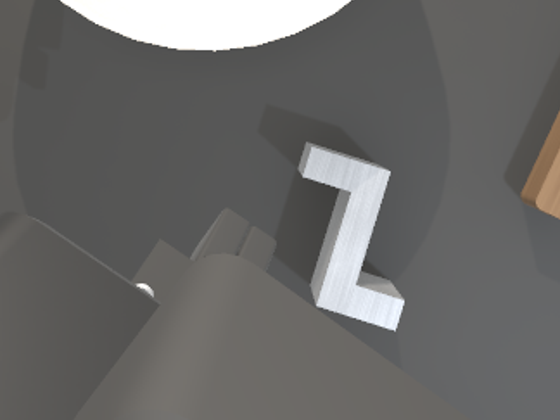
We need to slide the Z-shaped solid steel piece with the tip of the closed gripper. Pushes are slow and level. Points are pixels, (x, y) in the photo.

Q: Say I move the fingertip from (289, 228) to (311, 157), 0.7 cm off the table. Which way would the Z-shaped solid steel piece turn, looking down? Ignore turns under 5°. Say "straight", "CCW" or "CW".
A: CW
